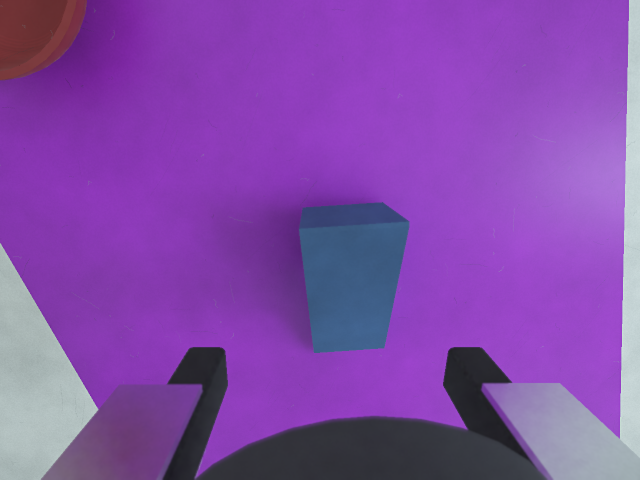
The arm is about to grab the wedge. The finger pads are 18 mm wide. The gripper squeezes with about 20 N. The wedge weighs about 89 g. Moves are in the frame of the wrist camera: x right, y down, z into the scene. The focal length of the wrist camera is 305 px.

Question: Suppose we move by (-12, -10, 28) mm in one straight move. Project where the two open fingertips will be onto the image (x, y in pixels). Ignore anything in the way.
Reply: (221, 317) and (393, 317)

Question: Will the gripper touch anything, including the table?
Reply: No.

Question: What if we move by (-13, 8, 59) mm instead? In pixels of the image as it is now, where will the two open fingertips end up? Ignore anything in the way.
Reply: (237, 336) and (379, 336)

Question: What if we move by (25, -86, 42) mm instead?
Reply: (303, 160) and (459, 162)

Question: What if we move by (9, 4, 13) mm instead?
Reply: (259, 362) and (452, 361)

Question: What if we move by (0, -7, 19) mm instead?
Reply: (241, 331) and (425, 331)

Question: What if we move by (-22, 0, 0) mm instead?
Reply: (168, 365) and (384, 364)
